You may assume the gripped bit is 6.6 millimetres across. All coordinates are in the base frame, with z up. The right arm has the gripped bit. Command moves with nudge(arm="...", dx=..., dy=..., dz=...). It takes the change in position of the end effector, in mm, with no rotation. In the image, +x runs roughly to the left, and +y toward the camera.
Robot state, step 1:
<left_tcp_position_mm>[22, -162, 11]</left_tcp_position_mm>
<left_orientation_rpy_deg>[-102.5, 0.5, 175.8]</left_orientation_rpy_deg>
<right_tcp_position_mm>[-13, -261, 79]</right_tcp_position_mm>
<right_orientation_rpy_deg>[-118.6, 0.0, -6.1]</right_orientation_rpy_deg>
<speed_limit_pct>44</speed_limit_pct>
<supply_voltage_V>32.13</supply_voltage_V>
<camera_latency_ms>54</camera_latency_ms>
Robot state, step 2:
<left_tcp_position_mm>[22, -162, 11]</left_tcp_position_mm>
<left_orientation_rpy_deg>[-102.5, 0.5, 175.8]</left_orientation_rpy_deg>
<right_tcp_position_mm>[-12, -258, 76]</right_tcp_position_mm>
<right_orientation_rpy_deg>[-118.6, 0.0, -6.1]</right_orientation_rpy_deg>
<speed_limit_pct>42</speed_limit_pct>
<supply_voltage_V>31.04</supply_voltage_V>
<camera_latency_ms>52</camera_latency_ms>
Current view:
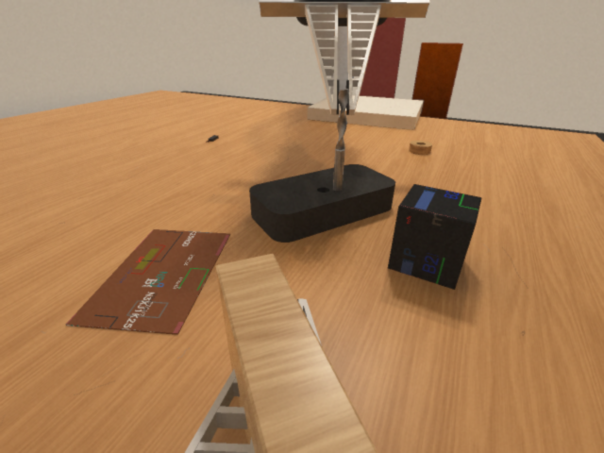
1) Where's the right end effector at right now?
[-12, -258, 76]

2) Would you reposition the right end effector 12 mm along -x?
nudge(arm="right", dx=-12, dy=0, dz=0)
